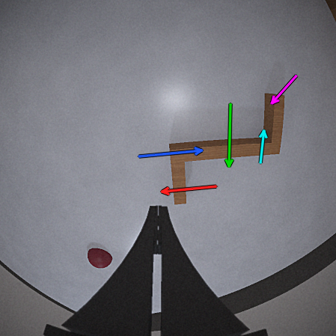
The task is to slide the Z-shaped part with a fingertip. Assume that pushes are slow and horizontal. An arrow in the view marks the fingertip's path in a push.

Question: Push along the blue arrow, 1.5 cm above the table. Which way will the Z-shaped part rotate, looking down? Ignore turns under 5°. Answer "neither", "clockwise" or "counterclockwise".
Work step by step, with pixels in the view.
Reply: The push goes from (139, 156) to (201, 150).
In the view, it goes mostly right.
The center of mass is at (228, 148).
The push's line passes through the center of mass.
Pushing right, through the center of mass, slides it with almost no turn.
Answer: neither
